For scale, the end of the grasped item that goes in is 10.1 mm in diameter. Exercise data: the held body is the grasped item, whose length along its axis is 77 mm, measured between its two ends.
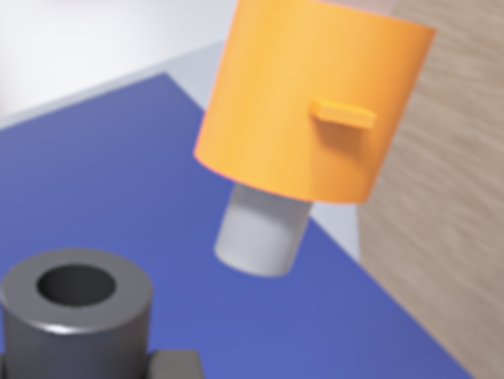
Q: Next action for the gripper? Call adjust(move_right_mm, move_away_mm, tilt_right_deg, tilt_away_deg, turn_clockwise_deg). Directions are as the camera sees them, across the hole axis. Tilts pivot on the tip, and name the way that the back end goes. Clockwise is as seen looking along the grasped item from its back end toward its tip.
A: adjust(-23.5, -0.1, -10, -10, 0)
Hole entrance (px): [76, 284]
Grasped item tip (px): [251, 261]
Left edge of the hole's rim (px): [36, 281]
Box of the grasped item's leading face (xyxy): [215, 246, 286, 276]
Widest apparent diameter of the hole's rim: 81 px
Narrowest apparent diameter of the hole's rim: 44 px
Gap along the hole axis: 5.7 mm
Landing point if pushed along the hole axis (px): [244, 296]
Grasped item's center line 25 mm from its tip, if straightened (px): [285, 65]
